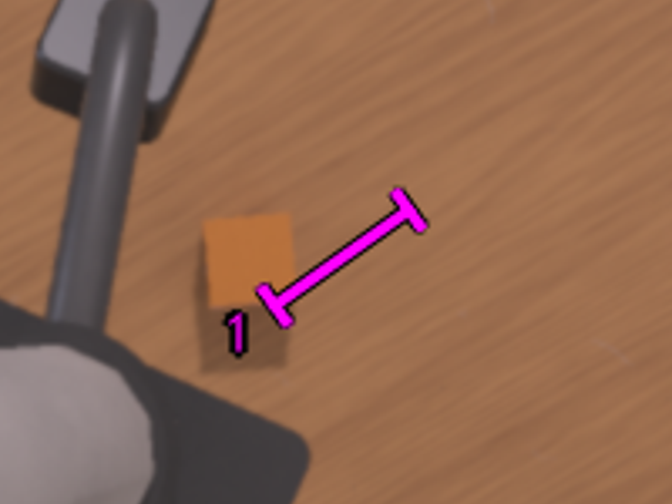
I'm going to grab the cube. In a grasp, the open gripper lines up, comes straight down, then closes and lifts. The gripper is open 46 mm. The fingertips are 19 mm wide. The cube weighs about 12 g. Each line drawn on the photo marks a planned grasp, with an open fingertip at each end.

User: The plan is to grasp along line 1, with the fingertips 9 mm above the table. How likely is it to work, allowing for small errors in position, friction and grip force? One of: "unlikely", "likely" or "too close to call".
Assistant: unlikely
